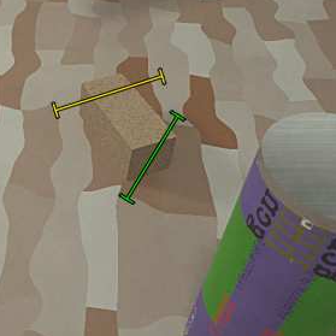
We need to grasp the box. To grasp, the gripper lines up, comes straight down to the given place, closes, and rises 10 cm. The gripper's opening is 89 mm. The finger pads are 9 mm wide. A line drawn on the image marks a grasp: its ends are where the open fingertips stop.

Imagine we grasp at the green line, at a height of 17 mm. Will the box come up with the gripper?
No.
